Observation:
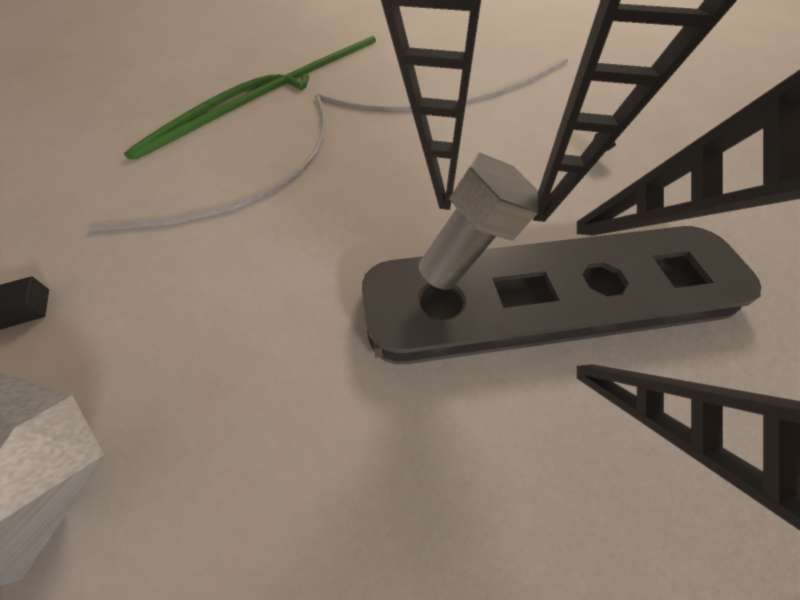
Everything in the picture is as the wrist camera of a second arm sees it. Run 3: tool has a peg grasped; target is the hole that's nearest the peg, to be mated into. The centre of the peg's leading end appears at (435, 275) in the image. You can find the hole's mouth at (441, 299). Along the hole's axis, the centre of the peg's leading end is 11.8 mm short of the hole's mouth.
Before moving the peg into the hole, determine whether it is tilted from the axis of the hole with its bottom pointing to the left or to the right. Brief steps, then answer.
Bottom at (435, 275)
30 mm back along its center line: (477, 219)
If it were straight, that would be at (443, 218)
The difference has a component of 35.1 px to the right
At about 2.98 px/mm, that's 35.1 / 2.98 = 11.8 mm
Its top leans asin(11.8 / 30) = 23° that way, so its bottom points to the left
Final answer: Left

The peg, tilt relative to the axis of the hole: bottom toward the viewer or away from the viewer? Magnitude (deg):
10° toward

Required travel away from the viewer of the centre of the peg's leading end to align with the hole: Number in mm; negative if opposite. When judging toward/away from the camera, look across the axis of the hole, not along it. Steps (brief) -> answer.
Bottom at (435, 275), hole at (441, 299)
Gap along the axis ≈ 11.8 mm
Pushed straight in, it lands at (433, 292)
Its miss has a component of 5.9 px away from the viewer
Scale that way ≈ 1.91 px/mm
Offset = 5.9 / 1.91 = 3.1 mm
Final answer: -3.1
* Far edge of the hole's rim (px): (444, 282)
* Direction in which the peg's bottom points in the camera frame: [-0.42, 0.59, 0.69]
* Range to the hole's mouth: 15.7 cm
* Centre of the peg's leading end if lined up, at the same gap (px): (444, 282)
